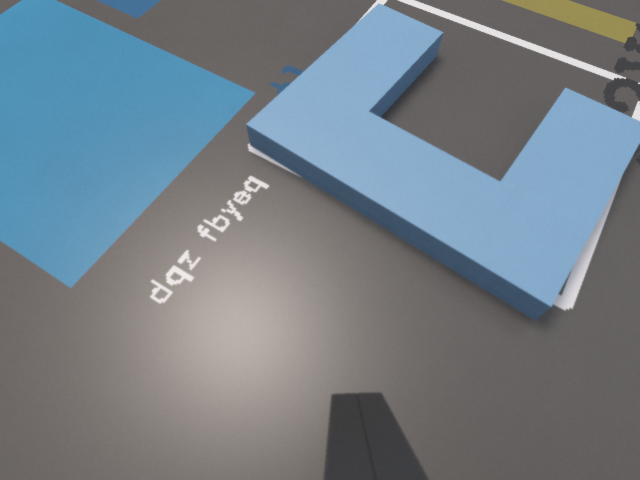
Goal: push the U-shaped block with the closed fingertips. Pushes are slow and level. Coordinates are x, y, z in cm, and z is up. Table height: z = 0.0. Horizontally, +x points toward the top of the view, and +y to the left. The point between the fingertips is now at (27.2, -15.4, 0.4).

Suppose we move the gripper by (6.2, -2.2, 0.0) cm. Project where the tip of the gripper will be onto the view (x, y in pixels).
(419, 192)

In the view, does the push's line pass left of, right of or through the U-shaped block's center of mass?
Through it

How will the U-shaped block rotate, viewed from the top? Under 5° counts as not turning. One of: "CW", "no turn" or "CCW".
no turn
